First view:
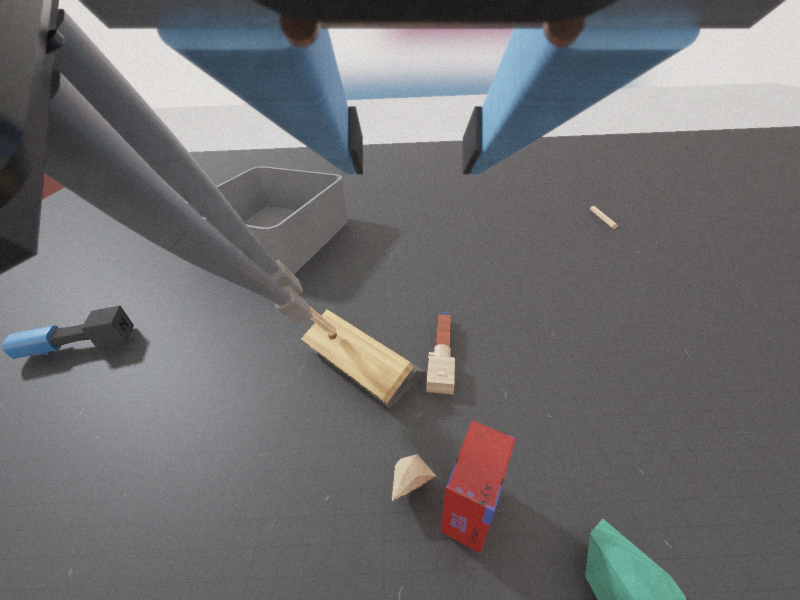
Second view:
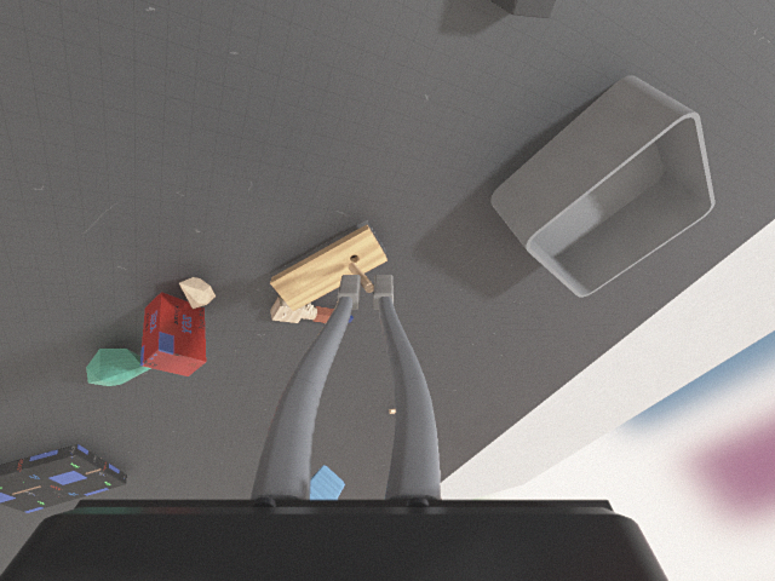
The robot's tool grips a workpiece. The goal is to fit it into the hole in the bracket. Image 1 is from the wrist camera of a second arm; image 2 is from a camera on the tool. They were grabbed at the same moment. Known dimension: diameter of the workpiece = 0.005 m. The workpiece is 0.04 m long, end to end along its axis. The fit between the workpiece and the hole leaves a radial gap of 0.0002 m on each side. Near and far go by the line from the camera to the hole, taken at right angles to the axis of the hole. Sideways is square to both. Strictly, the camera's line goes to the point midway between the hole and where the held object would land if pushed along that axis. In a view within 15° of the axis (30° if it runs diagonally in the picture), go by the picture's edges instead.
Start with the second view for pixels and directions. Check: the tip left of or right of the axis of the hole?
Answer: left

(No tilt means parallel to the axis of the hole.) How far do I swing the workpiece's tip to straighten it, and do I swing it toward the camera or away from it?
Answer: 9°, toward the camera

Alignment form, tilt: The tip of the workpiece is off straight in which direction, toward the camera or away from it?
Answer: The tip is off straight by 9° away from the camera.

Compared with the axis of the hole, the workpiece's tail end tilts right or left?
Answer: right

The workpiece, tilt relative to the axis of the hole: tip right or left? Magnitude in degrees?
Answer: 10° left

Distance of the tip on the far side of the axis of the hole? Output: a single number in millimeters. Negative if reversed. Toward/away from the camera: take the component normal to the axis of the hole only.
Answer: 2

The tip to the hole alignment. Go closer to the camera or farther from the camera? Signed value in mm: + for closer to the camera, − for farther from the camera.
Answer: 2
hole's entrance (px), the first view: (332, 335)
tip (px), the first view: (333, 331)
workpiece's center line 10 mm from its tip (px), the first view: (322, 322)
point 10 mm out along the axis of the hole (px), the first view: (325, 327)
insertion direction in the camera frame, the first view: [0.27, 0.54, 0.80]
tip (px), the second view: (352, 266)
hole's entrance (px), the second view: (354, 259)
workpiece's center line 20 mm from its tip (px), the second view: (360, 276)
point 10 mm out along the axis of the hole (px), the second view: (355, 266)
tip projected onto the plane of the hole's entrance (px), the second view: (351, 262)
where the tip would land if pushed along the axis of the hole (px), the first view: (336, 335)

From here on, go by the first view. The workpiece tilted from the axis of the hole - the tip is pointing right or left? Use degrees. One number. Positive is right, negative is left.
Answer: 7

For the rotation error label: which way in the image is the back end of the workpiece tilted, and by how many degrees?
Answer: Left, 7°

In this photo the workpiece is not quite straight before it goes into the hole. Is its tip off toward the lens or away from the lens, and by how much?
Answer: Toward the lens, 12°

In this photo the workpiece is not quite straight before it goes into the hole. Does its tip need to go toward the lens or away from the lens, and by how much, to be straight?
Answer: Away from the lens, 12°
